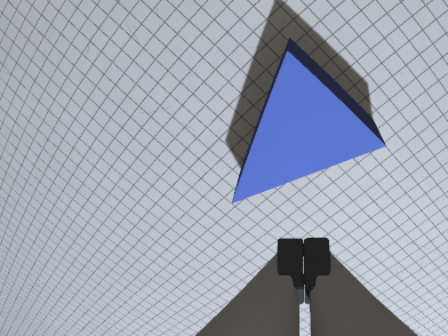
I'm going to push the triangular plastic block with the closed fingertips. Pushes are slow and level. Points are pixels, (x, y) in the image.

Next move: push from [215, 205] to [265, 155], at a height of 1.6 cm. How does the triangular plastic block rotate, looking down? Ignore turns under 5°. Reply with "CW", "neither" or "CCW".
neither
